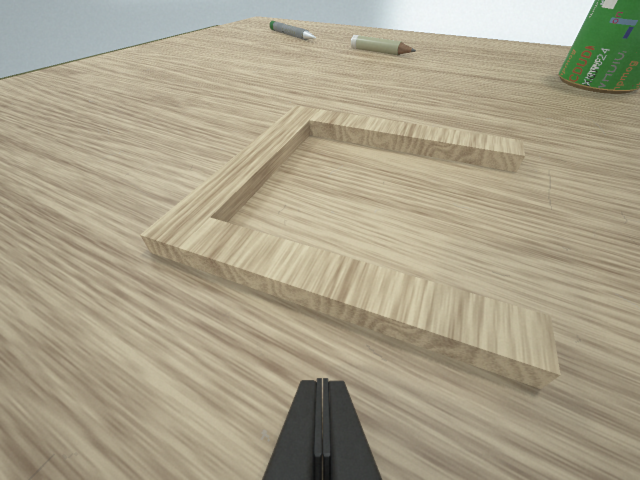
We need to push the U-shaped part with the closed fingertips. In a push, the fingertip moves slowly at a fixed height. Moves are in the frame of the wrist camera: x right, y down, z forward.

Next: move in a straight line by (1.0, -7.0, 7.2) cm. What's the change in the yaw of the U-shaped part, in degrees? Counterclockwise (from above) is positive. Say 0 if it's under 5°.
0

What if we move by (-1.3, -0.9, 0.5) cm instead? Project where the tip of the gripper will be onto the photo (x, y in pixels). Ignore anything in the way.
(280, 367)
